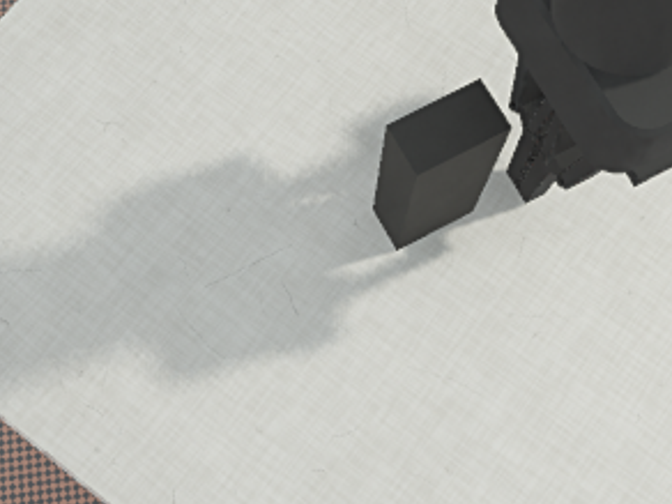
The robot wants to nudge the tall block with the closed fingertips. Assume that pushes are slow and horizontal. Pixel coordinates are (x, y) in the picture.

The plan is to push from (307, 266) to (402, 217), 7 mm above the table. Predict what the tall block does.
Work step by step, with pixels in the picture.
In the picture, it goes mostly right.
The center of mass is at (434, 173). Projected to the push's height, it's at (424, 206).
The push's line passes through the center of mass.
Pushing right, through the center of mass, slides it with almost no turn.
Answer: It slides along with almost no turn.
